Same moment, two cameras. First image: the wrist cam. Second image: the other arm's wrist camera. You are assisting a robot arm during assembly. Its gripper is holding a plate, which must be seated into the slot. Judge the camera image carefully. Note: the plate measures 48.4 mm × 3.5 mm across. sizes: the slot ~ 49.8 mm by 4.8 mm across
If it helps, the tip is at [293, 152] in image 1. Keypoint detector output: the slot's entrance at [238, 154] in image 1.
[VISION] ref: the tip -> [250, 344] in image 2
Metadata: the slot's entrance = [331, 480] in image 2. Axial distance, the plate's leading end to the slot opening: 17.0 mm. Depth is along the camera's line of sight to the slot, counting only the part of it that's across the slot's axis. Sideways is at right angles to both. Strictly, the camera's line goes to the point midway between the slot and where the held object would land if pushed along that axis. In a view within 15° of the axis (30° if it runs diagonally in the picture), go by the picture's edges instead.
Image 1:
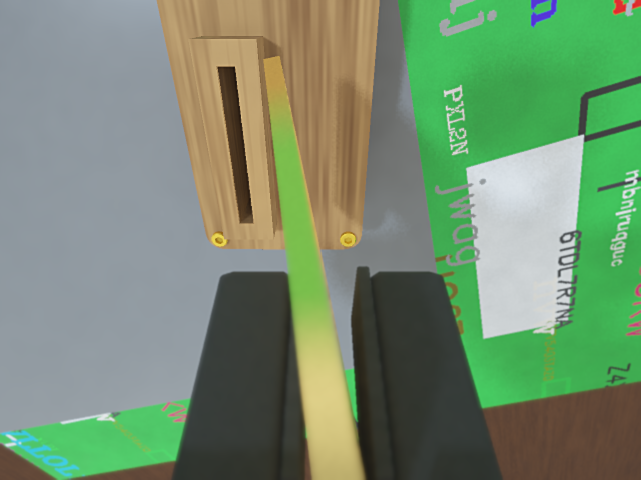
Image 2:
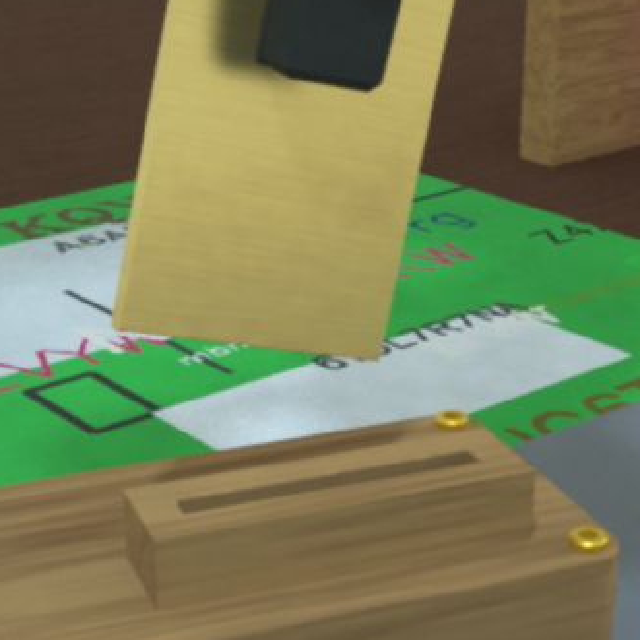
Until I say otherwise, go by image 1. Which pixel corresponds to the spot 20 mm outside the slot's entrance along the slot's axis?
[223, 180]
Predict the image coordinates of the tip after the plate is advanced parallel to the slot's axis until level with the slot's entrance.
[297, 133]
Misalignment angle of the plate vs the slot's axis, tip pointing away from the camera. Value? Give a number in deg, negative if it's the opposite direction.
-10.7
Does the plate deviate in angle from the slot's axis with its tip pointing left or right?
left
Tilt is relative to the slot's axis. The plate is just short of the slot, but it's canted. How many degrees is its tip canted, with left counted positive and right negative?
+15.0°
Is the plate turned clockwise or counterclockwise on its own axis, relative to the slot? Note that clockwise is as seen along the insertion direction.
counterclockwise
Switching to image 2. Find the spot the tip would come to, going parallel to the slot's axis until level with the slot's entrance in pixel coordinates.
[253, 440]
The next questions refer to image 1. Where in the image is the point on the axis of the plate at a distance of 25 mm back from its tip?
[305, 220]
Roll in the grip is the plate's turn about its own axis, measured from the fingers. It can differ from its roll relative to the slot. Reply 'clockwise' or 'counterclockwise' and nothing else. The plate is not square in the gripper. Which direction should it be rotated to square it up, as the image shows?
clockwise
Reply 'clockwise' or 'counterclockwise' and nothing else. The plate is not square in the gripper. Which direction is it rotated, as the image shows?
counterclockwise
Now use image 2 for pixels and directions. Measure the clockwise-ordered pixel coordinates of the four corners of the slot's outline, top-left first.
[175, 500], [467, 449], [480, 461], [184, 513]
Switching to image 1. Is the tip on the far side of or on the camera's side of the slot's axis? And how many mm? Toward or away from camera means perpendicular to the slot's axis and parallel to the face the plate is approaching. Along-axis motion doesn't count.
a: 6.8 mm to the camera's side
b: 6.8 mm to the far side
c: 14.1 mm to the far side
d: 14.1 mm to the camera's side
d
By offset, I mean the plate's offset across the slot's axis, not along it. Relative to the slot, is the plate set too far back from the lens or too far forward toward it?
Too far forward toward the lens, 14.1 mm.
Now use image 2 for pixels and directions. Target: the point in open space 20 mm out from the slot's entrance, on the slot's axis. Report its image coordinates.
[331, 362]
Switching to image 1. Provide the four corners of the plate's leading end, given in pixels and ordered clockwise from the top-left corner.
[263, 58], [279, 55], [313, 215], [302, 217]
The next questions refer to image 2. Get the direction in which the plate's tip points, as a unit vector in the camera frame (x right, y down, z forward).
[-0.20, 0.97, 0.17]
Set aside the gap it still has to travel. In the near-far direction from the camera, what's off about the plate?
It's too far from the camera.
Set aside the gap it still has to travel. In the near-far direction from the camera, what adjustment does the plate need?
Move it nearer the camera.
